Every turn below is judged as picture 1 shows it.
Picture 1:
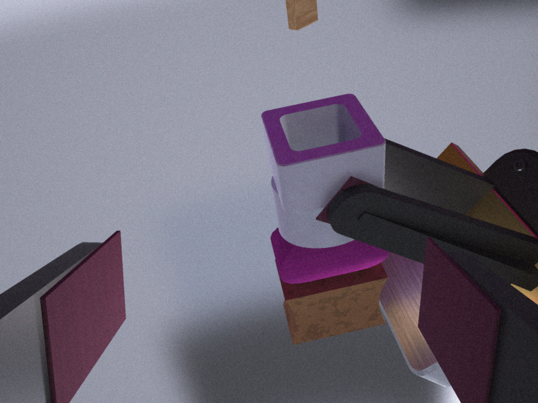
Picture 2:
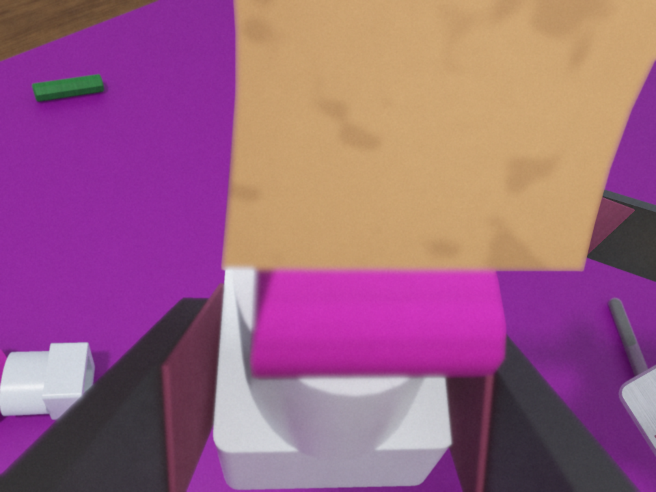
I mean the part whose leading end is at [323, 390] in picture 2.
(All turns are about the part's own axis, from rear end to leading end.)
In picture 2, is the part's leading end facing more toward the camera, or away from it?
Away
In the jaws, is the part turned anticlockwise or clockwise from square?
Clockwise
